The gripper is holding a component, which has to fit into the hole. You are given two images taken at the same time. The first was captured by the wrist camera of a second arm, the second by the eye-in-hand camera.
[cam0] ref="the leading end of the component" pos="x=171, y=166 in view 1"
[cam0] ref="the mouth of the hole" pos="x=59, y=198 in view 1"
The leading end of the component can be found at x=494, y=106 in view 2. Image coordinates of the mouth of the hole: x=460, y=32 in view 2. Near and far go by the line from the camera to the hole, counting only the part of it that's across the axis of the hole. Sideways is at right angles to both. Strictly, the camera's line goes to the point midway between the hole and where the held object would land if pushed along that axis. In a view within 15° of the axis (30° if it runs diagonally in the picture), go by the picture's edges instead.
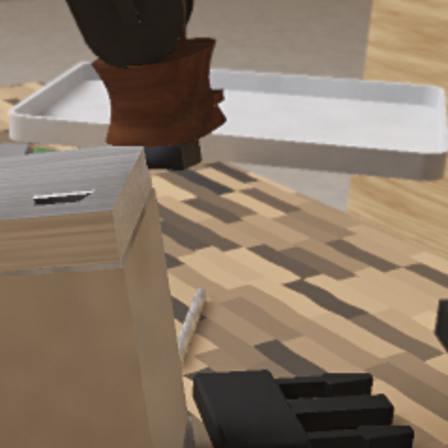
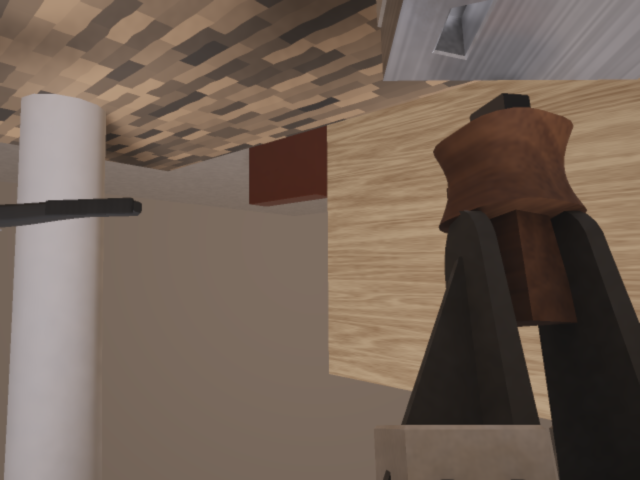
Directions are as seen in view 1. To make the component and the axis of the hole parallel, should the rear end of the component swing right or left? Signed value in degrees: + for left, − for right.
-1
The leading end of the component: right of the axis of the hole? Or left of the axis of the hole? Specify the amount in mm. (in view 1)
Right, 23 mm
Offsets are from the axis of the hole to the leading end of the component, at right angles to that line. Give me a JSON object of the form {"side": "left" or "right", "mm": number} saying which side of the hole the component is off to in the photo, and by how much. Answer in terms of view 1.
{"side": "right", "mm": 23}
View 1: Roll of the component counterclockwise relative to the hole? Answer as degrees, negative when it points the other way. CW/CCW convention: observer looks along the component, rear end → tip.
-24
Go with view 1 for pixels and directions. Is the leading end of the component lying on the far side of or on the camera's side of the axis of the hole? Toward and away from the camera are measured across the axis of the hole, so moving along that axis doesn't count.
Far side
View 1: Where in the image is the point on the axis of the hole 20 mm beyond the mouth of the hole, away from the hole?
x=41, y=99
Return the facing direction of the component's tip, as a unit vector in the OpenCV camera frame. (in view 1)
[0.19, 0.90, 0.39]
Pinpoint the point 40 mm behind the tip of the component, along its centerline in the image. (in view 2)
x=518, y=311
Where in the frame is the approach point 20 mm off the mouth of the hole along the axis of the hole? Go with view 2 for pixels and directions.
x=472, y=155
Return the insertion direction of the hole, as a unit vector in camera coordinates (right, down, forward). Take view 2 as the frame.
[-0.01, -0.97, 0.23]
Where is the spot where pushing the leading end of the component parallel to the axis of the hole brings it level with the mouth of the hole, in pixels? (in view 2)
x=494, y=105
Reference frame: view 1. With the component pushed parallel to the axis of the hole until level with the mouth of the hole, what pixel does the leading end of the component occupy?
x=171, y=167
